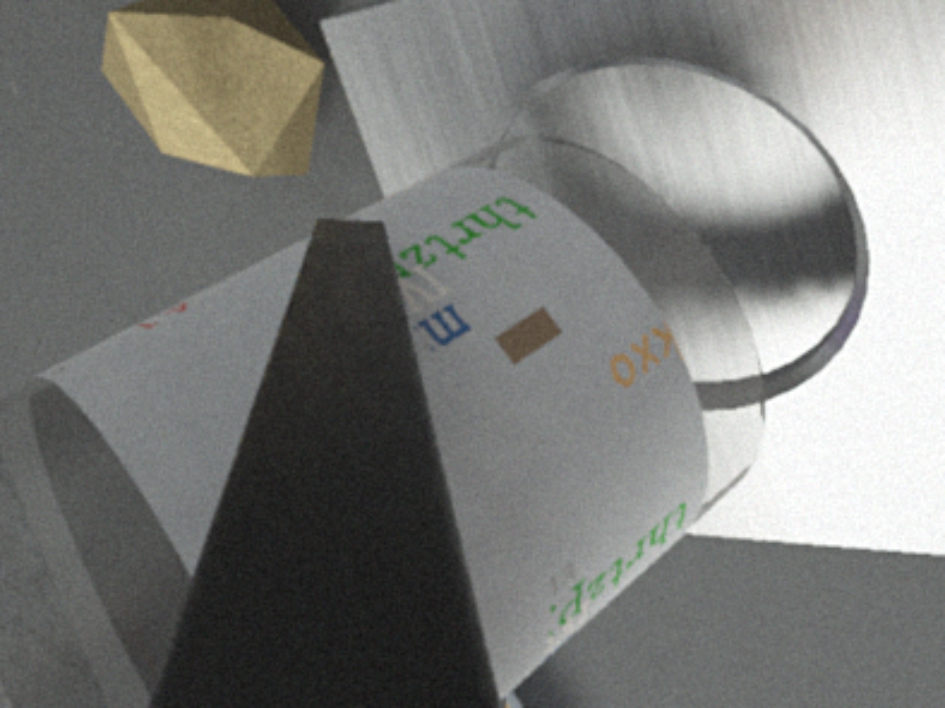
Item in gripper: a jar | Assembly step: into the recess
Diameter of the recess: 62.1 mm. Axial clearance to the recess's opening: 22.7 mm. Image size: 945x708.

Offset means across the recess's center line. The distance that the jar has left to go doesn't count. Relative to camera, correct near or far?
Near
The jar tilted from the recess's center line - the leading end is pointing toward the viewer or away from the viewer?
Toward
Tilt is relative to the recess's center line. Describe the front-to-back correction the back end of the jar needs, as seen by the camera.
Leaning toward the camera
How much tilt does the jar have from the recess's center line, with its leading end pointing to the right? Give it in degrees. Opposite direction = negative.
+19
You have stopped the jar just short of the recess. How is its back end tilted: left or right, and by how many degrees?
Left, 19°
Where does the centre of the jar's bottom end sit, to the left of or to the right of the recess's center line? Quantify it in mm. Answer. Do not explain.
Left, 2.0 mm
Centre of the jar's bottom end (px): (594, 315)
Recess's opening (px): (650, 244)
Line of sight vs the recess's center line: 33 deg
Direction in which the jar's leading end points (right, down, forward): [0.78, -0.36, 0.51]
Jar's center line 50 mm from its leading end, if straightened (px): (456, 550)
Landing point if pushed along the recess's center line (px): (636, 244)
